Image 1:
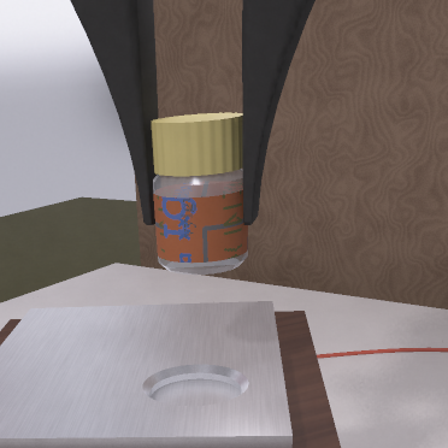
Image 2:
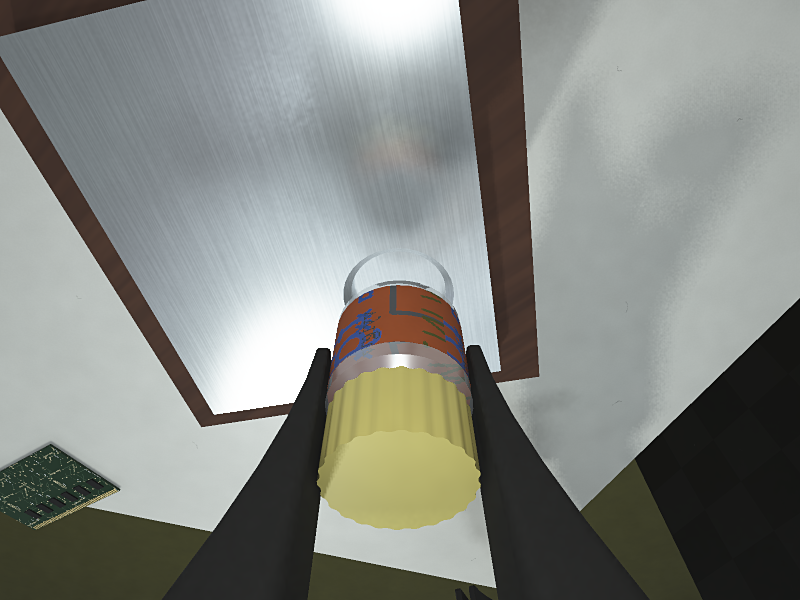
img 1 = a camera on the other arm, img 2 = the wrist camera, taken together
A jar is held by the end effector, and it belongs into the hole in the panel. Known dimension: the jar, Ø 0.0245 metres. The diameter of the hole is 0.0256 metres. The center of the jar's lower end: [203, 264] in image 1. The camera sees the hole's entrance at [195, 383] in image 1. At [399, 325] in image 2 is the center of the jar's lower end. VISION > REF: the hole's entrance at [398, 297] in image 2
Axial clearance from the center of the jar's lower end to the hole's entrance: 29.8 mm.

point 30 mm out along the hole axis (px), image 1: [191, 276]
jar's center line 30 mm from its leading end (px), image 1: [198, 146]
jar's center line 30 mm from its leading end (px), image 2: [399, 446]
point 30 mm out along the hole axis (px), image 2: [399, 374]
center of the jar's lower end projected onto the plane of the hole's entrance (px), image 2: [398, 254]
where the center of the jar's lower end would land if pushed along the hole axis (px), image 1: [206, 366]
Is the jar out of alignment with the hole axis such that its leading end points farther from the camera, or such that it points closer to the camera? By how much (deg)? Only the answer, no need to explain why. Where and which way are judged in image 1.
0°
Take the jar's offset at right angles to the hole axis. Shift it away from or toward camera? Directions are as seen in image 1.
Toward
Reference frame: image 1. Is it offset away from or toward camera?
Away
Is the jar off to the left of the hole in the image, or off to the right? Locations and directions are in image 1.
It's off to the right.
